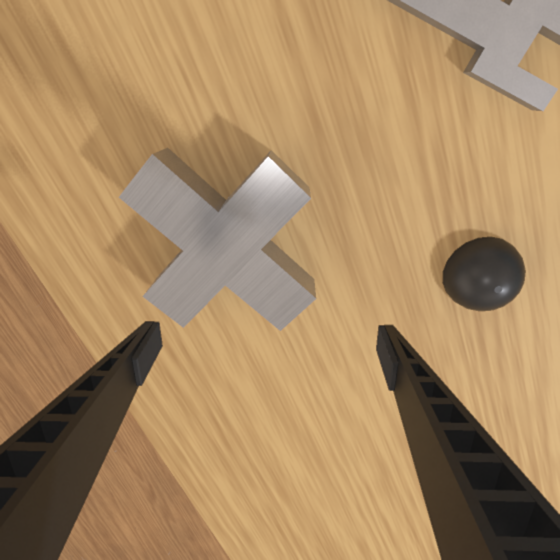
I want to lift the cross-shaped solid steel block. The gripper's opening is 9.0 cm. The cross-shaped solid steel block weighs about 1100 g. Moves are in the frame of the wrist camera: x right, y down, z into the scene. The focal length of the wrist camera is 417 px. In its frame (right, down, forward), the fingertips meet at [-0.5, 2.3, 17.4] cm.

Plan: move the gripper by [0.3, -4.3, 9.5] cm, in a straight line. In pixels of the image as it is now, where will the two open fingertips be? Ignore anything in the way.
[208, 249] and [347, 250]

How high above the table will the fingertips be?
-2.0 cm

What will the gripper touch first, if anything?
The cross-shaped solid steel block

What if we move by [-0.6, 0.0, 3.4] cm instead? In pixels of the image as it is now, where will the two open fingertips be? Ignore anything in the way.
[169, 325] and [349, 327]

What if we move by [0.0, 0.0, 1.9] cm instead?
[173, 328] and [367, 331]

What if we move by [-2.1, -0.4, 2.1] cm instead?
[129, 319] and [321, 322]

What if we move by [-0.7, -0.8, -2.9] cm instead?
[118, 321] and [376, 325]
